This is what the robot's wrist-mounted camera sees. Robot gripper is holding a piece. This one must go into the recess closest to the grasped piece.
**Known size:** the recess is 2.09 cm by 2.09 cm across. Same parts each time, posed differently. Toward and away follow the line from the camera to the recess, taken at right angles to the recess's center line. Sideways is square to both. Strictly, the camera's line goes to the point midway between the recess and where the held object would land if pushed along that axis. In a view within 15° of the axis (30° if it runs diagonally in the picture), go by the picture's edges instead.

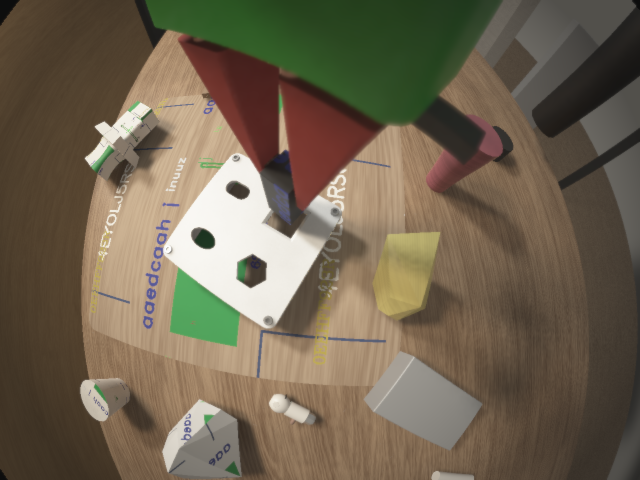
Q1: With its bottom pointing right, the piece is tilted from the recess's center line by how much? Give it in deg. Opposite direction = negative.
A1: 0
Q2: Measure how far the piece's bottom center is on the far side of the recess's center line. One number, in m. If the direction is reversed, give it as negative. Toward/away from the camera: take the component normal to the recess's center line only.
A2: 0.005
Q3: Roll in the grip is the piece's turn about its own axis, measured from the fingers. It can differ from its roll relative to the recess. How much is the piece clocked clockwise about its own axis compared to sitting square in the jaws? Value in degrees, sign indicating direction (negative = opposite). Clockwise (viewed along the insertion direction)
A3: 0
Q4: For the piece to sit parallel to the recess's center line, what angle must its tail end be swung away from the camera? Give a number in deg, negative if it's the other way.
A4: 0
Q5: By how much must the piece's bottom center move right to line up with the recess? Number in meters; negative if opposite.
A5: -0.003
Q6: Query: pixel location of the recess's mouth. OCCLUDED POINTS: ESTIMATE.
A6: [286, 217]
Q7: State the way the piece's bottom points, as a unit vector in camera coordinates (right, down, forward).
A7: [-0.10, 0.25, 0.96]

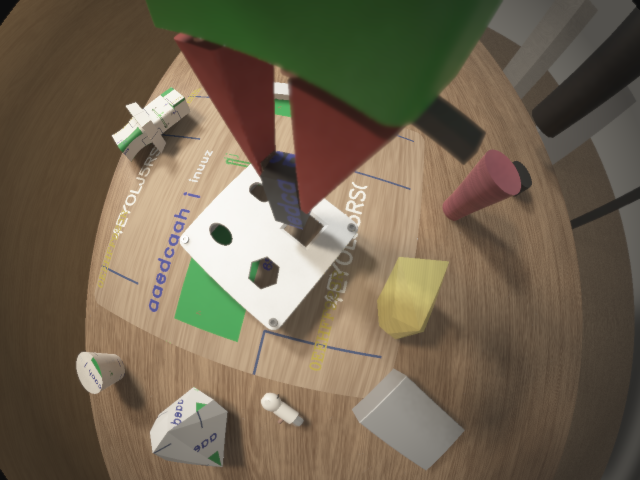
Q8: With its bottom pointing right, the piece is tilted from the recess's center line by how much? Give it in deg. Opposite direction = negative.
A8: 6
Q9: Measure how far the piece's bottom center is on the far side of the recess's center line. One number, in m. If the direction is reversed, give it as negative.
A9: 0.003
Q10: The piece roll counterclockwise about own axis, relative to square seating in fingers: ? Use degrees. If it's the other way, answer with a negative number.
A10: 18
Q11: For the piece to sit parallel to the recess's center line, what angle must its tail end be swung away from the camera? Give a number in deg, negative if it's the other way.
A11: -11
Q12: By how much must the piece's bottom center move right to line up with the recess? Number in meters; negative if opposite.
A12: 0.006
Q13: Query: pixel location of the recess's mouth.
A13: [304, 226]
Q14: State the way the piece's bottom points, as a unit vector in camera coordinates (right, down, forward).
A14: [0.01, 0.43, 0.90]

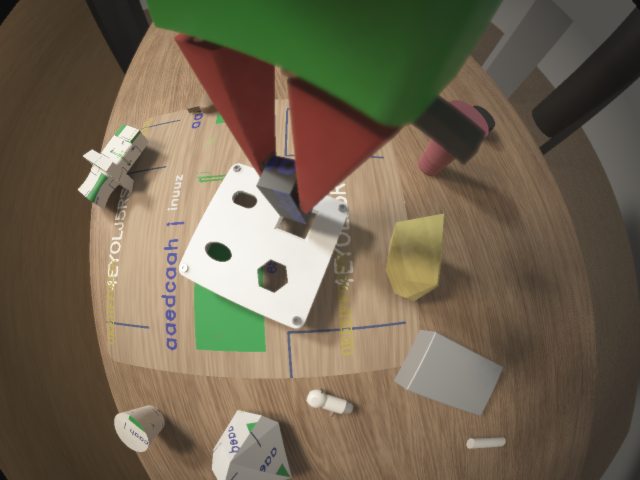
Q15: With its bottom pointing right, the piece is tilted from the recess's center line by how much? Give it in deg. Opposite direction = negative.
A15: 12
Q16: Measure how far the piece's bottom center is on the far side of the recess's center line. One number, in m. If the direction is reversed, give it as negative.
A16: 0.003
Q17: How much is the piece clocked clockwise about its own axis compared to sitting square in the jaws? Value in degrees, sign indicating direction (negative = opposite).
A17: -19
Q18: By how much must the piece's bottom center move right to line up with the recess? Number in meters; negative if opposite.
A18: -0.001
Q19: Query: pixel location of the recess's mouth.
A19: [297, 220]
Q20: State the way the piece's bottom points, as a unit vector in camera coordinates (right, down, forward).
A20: [0.11, 0.23, 0.97]

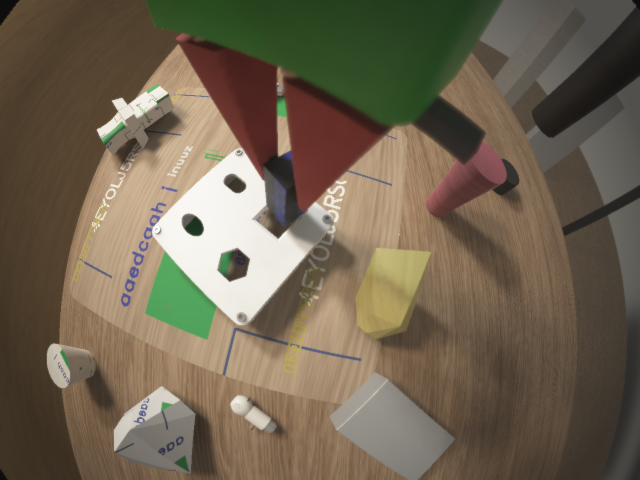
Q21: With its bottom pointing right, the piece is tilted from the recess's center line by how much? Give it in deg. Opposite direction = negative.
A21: -2
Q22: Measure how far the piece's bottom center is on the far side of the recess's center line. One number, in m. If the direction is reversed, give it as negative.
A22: 0.003
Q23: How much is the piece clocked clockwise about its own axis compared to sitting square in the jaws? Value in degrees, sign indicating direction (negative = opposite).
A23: 11
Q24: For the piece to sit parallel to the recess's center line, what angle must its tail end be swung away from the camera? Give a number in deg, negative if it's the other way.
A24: -1
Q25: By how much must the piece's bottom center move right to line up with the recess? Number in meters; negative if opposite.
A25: -0.007
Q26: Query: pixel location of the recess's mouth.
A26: [277, 217]
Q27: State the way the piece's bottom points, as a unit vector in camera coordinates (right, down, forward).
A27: [-0.17, 0.32, 0.93]

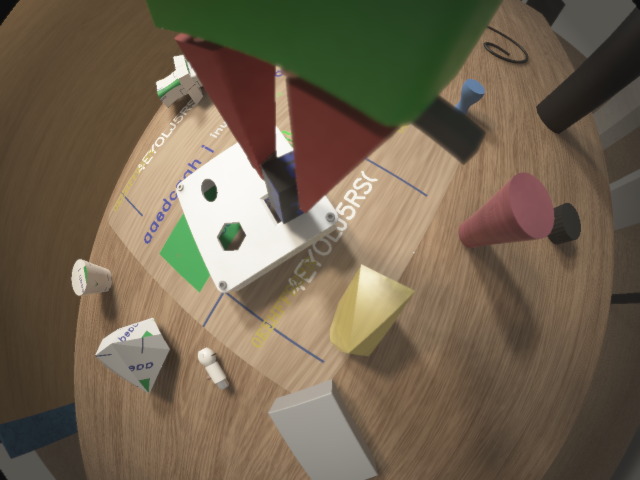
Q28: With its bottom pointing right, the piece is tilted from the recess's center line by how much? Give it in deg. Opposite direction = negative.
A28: -9
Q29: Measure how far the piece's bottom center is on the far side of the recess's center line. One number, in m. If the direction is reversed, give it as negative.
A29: -0.006
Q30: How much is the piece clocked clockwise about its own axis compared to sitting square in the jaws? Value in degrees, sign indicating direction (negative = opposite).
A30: 19
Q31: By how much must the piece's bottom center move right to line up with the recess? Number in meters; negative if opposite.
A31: -0.003
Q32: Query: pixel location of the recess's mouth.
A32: [282, 202]
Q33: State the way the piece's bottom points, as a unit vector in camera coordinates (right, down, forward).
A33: [-0.10, 0.25, 0.96]

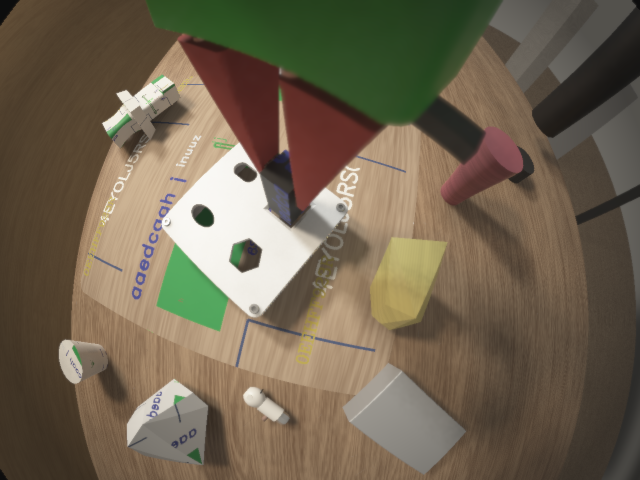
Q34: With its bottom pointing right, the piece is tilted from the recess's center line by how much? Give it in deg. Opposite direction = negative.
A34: 0
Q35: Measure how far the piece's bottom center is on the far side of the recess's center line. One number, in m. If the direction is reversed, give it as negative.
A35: 0.000
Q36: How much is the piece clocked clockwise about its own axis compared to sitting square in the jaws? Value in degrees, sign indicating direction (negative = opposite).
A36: 0
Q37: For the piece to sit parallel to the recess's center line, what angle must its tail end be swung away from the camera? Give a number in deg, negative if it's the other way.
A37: 0
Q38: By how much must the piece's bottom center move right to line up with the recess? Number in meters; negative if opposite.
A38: 0.000
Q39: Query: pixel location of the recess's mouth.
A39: [289, 206]
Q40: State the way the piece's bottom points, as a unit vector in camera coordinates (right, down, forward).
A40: [-0.10, 0.25, 0.96]

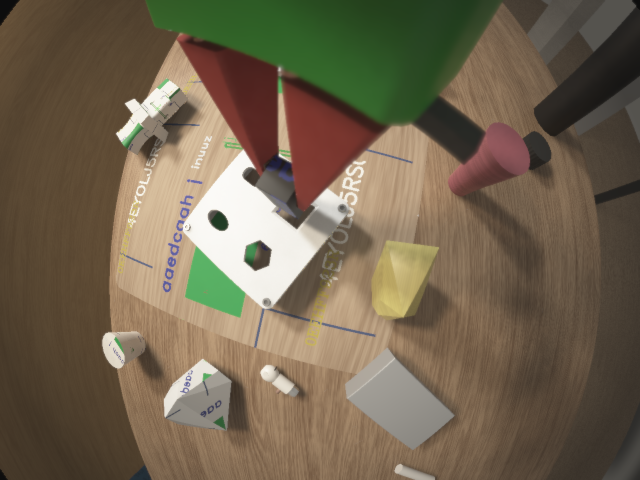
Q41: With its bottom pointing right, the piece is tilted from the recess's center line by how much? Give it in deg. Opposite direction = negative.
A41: 1
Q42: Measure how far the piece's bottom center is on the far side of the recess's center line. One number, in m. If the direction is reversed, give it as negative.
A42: 0.001
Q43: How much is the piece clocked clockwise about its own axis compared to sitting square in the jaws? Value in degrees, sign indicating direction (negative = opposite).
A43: -7
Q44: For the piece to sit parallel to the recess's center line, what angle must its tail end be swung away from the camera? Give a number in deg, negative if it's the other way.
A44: 2
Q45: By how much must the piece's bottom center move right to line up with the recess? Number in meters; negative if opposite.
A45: -0.003
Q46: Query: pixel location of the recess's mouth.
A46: [294, 209]
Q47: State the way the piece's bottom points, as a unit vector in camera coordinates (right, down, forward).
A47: [0.03, 0.06, 1.00]

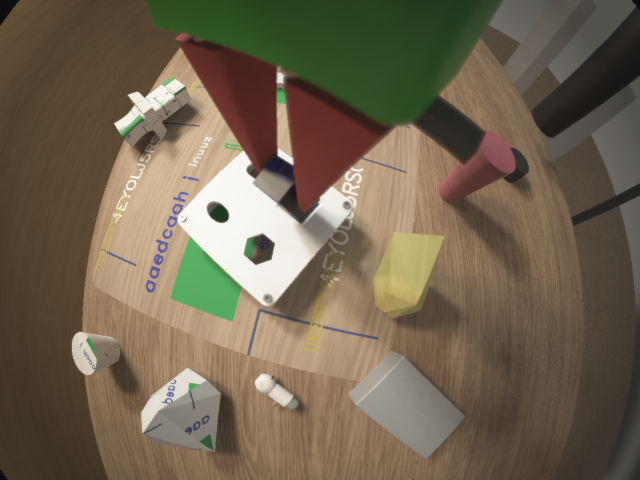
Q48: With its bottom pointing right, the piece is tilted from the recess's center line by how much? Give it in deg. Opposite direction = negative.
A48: 16
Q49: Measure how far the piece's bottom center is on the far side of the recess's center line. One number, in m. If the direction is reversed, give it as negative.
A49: -0.006
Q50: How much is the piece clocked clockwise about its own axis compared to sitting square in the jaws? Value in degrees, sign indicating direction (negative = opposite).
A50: -1
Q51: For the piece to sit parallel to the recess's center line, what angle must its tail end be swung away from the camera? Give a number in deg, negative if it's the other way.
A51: 6
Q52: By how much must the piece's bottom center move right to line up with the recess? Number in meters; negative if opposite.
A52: -0.001
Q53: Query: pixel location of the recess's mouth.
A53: [299, 204]
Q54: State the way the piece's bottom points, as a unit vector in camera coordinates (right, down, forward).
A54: [0.18, 0.13, 0.98]
